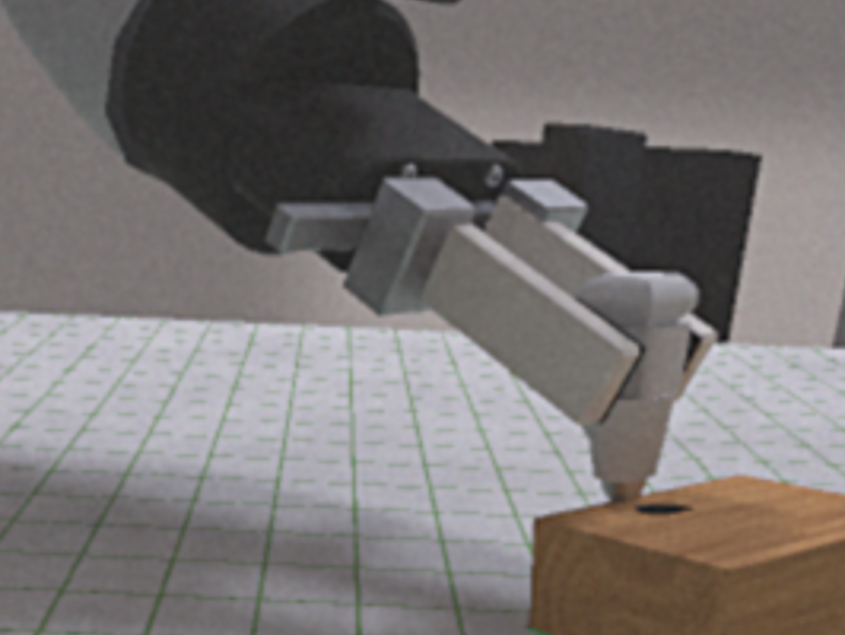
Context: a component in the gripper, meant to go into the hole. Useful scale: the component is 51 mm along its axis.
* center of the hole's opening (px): [664, 509]
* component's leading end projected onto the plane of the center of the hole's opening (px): [623, 499]

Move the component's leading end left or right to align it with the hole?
right

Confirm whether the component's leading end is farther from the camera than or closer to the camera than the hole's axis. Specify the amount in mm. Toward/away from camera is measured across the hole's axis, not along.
Can't tell exactly from this view: probably between 4.0 mm farther and 17.0 mm farther. I'd look again from closer, or from another side.
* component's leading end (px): [623, 499]
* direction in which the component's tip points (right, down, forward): [0.02, 0.95, 0.31]

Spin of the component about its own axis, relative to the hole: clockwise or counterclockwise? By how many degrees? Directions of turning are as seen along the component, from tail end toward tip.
Hard to tell from this view: probably between 12° clockwise and 19° counterclockwise. I'd look again from closer, or from another side.
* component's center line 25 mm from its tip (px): [629, 391]
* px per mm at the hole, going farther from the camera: 1.0
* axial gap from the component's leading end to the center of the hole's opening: 0.2 mm
